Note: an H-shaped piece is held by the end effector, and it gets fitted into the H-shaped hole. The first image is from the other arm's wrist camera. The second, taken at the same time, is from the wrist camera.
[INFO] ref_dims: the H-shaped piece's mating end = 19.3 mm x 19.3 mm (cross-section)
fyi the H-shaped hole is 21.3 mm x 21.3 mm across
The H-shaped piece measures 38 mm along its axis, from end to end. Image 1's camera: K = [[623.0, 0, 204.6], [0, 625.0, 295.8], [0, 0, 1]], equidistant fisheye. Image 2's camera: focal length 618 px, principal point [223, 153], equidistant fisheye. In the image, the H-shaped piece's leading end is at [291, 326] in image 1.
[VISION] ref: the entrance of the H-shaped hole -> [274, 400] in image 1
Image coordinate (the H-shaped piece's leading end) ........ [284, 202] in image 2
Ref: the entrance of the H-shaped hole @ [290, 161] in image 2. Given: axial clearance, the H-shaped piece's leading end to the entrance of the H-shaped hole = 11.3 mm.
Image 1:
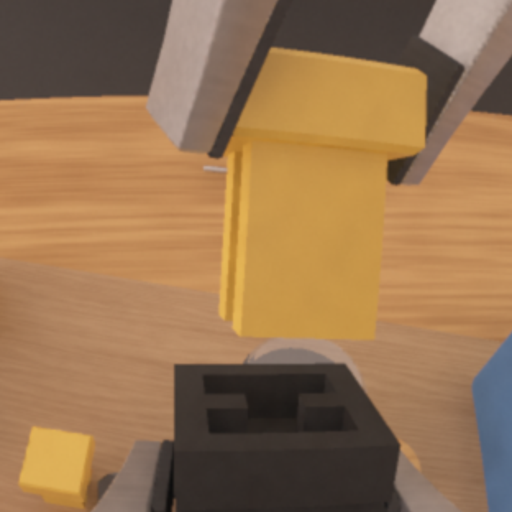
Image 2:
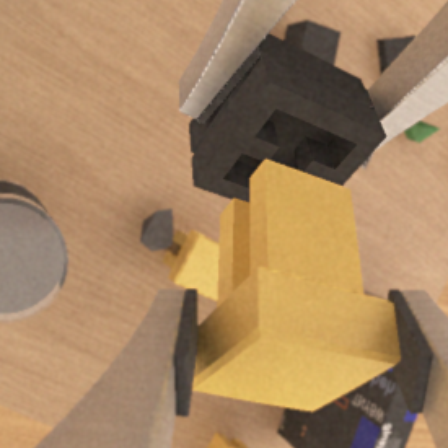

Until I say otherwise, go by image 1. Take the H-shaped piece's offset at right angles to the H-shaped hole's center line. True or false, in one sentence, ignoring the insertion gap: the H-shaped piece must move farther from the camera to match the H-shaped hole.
False, it must not move farther from the camera.
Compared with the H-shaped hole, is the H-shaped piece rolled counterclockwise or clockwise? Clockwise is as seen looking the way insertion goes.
counterclockwise
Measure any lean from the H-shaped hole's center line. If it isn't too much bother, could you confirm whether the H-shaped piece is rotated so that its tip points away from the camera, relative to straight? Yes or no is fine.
No
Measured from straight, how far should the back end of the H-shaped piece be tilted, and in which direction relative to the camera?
9°, toward the camera
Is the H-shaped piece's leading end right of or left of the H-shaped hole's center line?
right
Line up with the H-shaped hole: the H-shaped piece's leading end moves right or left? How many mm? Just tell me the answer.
2 mm left
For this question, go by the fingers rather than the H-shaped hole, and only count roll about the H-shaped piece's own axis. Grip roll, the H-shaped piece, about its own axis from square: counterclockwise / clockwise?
clockwise
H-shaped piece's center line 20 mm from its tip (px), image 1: [300, 193]
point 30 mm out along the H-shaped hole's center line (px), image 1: [284, 204]
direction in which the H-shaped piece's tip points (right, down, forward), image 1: [-0.06, 0.99, 0.12]
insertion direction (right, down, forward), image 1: [-0.02, 0.96, 0.27]
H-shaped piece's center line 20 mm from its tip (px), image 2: [287, 287]
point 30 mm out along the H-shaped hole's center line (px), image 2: [316, 271]
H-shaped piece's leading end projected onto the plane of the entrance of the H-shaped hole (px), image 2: [275, 164]
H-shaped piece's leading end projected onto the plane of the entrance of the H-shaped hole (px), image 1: [286, 394]
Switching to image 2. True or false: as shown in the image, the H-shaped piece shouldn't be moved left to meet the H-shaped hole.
True
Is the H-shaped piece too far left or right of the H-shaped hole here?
left
